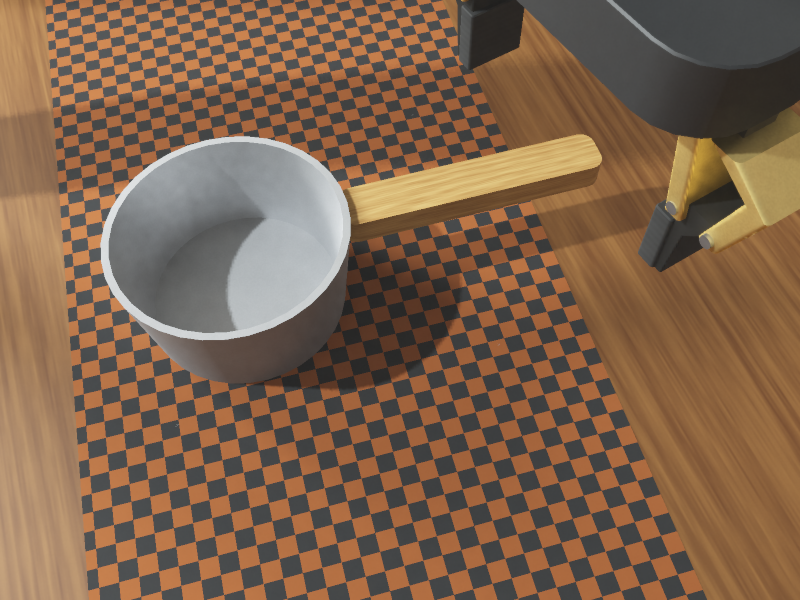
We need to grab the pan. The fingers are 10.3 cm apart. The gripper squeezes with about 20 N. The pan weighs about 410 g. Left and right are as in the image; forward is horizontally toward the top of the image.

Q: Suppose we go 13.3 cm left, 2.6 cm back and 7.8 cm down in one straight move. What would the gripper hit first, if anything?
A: Nothing
